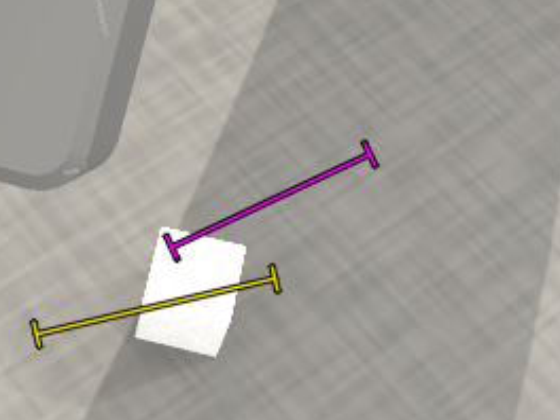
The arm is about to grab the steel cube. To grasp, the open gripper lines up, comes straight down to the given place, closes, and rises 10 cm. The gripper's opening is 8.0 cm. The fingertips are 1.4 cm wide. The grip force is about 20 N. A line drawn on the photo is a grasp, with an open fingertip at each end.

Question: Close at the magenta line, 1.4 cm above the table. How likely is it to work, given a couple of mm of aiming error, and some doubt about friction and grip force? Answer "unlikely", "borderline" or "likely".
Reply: unlikely
